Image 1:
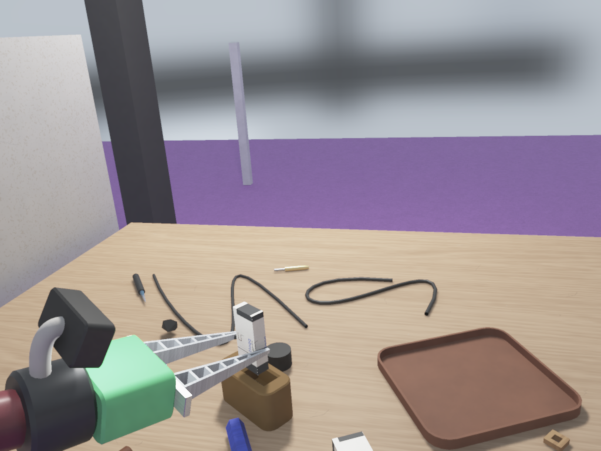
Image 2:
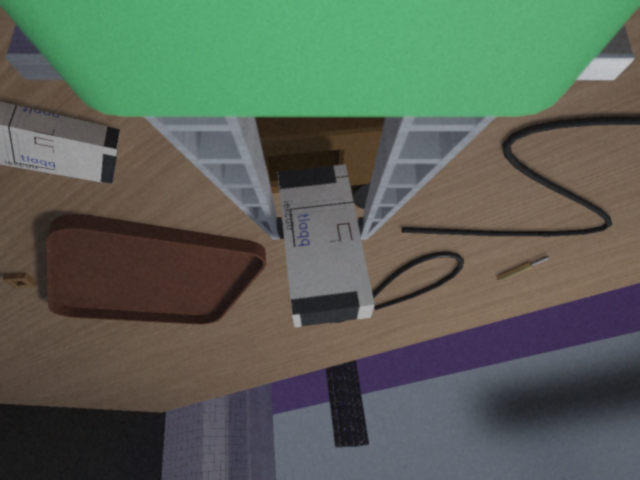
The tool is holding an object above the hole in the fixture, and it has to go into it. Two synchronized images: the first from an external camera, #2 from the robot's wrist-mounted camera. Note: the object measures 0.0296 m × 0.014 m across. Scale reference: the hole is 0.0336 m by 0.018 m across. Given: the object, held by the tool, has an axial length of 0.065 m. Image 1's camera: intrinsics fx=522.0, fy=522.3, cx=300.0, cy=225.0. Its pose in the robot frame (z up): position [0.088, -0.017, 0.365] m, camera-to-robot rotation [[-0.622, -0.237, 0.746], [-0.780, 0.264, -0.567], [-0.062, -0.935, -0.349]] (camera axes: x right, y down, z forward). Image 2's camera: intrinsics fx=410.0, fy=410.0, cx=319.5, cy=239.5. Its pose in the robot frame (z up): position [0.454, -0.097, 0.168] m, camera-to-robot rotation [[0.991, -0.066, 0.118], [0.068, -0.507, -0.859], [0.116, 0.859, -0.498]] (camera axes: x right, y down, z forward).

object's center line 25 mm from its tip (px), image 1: [251, 344]
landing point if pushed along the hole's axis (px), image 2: [310, 162]
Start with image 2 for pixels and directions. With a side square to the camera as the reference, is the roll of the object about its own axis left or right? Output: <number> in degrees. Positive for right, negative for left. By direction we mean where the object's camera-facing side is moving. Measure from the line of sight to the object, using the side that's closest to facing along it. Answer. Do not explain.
4
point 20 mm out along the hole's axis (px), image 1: [258, 356]
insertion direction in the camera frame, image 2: [-0.12, -0.86, 0.50]
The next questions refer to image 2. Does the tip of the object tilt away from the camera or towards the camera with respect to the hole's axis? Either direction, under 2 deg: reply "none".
none
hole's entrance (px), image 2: [303, 169]
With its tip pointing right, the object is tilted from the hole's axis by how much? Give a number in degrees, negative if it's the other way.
-1
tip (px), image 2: [312, 178]
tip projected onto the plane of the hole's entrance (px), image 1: [254, 374]
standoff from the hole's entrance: 9.4 mm
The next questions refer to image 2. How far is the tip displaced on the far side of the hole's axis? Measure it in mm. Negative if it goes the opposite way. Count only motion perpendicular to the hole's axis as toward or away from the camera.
-4.4
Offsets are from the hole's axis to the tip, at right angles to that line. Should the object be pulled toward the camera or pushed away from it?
pushed
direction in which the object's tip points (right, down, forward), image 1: [0.06, 0.94, 0.33]
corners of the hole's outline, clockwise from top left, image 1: [243, 370], [256, 362], [277, 376], [264, 384]
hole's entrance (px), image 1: [260, 373]
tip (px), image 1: [254, 366]
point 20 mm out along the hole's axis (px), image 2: [308, 204]
